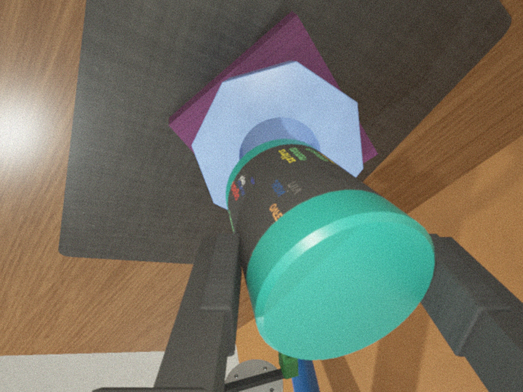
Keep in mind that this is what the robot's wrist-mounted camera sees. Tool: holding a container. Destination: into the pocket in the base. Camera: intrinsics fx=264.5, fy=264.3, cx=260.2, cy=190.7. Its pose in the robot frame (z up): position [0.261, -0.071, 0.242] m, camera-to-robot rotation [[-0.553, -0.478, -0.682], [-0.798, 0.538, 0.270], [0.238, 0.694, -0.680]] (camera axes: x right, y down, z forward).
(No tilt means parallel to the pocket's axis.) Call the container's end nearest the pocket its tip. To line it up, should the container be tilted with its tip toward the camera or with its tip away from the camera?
Tilt it 2.6° with its tip away from the camera.
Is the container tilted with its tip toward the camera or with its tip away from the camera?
It's tilted 2.6° with its tip toward the camera.
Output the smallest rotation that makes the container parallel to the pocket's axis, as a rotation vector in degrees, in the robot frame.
[-10, 8, 4]
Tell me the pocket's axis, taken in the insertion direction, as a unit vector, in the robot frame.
[-0.40, 0.00, -0.92]
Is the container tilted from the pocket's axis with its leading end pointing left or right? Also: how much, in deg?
left, 13.2°
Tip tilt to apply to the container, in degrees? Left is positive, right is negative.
-13.2°
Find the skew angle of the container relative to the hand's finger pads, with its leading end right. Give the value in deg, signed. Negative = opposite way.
-13.5
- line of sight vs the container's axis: 31.7°
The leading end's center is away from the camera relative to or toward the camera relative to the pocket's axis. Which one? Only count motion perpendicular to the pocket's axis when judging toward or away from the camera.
toward
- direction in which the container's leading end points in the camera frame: [-0.23, -0.44, 0.87]
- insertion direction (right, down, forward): [0.00, -0.45, 0.89]
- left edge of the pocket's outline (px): (239, 165)
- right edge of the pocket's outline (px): (320, 151)
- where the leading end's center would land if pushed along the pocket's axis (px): (274, 156)
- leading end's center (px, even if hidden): (279, 190)
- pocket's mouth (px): (279, 158)
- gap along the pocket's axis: 59.9 mm
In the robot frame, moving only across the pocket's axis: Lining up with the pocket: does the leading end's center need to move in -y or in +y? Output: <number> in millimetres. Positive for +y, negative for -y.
-2.4
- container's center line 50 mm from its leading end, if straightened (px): (286, 245)
